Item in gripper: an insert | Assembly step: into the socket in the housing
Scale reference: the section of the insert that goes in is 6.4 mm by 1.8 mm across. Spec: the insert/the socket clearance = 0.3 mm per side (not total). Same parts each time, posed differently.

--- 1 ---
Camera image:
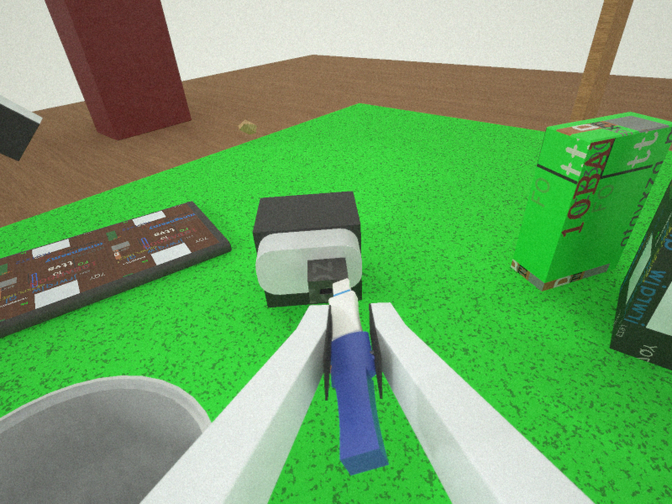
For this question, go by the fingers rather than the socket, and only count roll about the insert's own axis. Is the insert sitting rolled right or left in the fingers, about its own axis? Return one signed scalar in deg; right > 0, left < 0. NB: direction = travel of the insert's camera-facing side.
-19
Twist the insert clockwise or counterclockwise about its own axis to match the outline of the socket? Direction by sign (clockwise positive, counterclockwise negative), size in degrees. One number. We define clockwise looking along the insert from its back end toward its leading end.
18
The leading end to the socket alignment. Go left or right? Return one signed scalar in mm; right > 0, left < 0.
-4.8
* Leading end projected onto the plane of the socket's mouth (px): (340, 282)
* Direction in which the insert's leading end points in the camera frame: [-0.07, -0.52, 0.85]

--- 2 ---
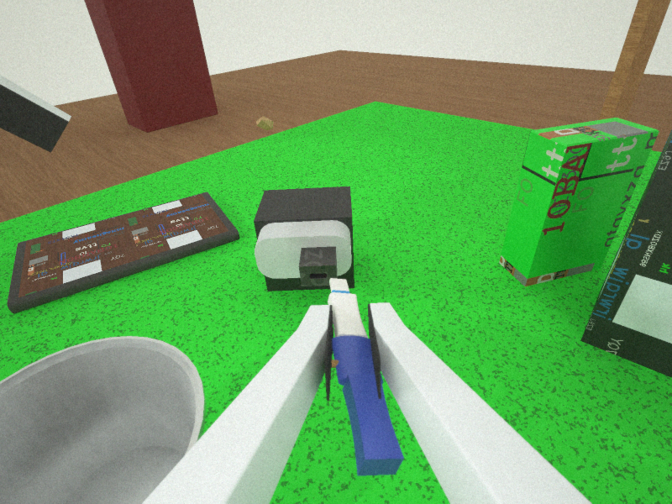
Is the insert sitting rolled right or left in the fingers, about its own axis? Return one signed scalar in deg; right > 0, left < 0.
15
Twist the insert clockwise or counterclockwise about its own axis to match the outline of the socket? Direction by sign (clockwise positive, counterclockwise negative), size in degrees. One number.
-15
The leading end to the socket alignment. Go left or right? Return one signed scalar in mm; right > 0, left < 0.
-7.7
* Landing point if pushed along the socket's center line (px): (337, 256)
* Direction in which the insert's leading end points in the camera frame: [-0.14, -0.56, 0.82]

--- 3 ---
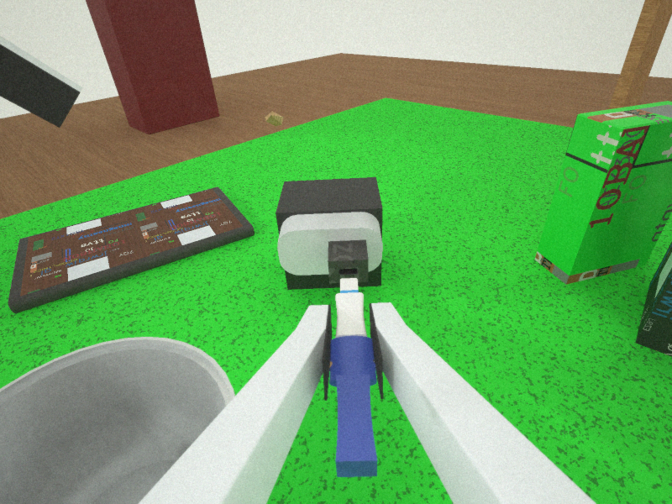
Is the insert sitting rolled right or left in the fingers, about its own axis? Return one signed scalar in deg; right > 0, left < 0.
0
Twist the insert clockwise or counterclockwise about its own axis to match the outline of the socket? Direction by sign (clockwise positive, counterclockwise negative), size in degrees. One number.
0
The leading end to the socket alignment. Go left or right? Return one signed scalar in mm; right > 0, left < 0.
0.0
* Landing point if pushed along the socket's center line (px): (348, 271)
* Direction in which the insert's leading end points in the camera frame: [0.00, -0.57, 0.82]

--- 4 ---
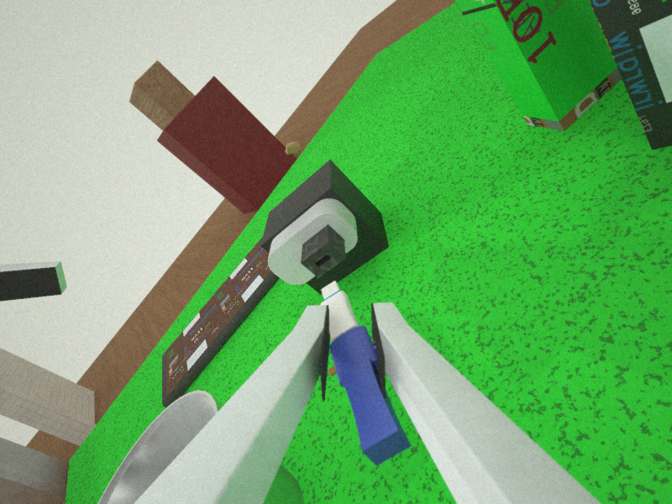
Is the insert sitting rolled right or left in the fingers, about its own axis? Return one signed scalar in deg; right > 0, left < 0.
-28
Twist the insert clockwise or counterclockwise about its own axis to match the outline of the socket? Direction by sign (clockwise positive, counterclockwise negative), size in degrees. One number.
-12
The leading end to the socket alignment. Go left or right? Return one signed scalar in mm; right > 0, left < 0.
-2.4
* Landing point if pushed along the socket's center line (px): (329, 261)
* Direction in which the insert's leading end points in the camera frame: [-0.20, -0.45, 0.87]

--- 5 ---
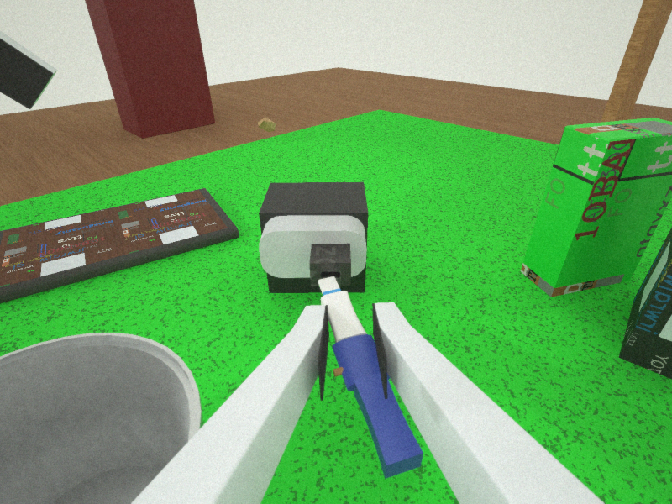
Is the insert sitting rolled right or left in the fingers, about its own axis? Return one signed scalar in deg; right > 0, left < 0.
1
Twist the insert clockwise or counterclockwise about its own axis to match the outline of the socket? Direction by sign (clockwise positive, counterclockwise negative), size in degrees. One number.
2
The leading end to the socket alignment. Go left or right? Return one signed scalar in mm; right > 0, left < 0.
1.4
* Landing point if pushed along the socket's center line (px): (326, 276)
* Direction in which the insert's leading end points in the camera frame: [-0.28, -0.58, 0.76]

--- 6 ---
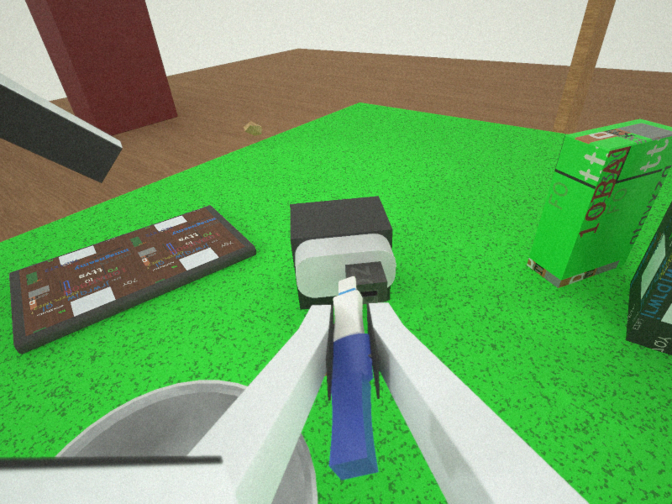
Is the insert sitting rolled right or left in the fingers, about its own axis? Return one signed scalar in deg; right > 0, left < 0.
-21
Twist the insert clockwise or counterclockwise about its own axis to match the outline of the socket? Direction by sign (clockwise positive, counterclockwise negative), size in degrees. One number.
21
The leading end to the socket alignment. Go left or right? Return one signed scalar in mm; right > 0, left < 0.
6.8
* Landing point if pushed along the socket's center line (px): (345, 272)
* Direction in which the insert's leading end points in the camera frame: [0.00, -0.57, 0.82]

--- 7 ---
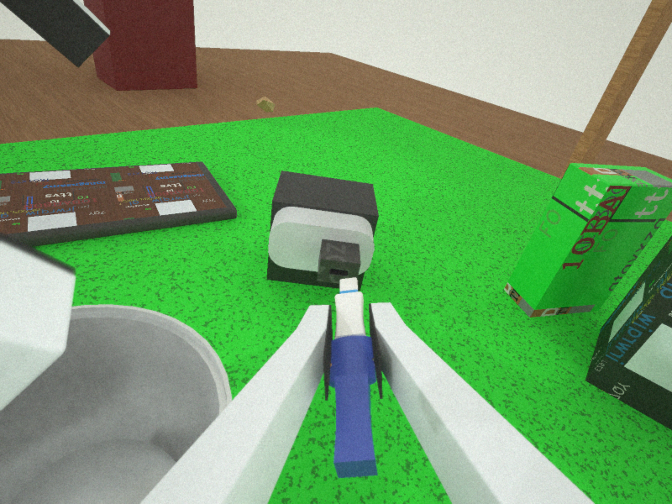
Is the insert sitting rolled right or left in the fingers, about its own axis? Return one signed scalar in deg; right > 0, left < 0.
-6
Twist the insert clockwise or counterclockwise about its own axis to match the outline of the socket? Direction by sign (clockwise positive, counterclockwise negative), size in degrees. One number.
18
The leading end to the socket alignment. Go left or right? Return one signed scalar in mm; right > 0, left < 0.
-3.6
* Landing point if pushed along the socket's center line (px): (348, 271)
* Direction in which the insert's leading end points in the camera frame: [0.00, -0.57, 0.82]

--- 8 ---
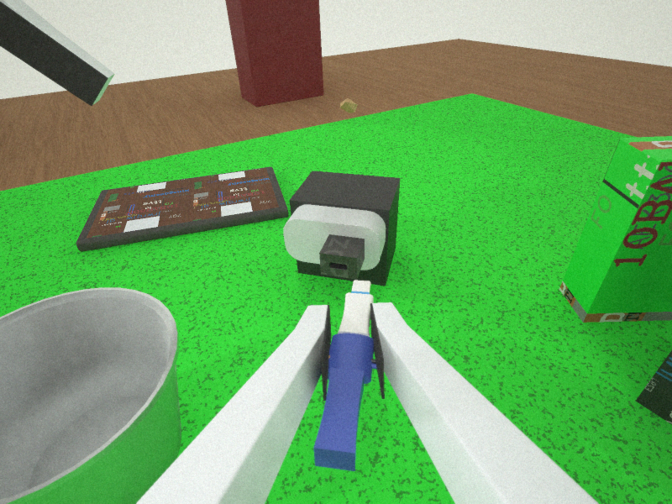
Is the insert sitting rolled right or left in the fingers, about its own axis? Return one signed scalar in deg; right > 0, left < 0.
2
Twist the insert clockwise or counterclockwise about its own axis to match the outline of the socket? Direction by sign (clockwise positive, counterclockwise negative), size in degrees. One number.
0
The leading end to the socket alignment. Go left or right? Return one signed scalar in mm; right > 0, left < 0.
-10.7
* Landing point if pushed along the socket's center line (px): (366, 268)
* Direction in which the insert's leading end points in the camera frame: [0.15, -0.51, 0.85]
